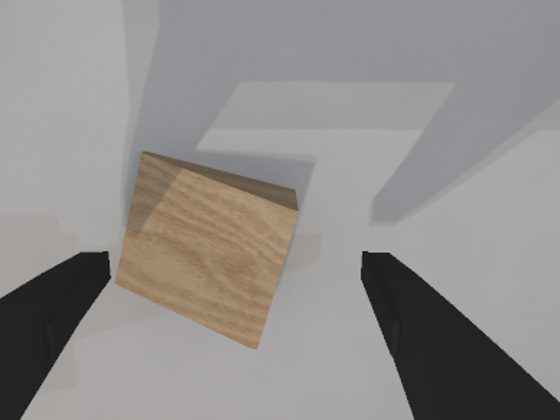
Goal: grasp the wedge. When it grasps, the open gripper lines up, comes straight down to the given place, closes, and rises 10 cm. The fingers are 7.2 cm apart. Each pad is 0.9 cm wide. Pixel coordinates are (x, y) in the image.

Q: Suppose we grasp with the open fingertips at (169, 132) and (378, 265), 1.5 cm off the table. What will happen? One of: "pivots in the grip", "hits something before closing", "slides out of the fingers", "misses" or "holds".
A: slides out of the fingers
